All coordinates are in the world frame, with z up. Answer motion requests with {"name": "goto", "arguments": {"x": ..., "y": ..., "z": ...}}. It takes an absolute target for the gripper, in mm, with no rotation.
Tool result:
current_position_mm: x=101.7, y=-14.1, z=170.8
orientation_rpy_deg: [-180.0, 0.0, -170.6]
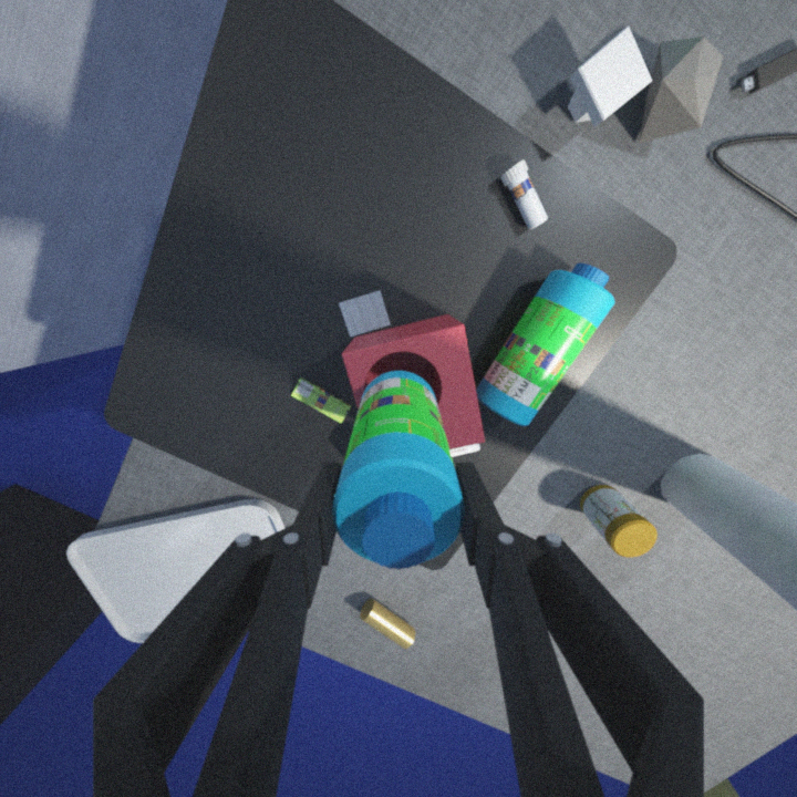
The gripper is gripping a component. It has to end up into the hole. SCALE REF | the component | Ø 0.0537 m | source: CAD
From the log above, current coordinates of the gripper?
x=101.7, y=-14.1, z=170.8
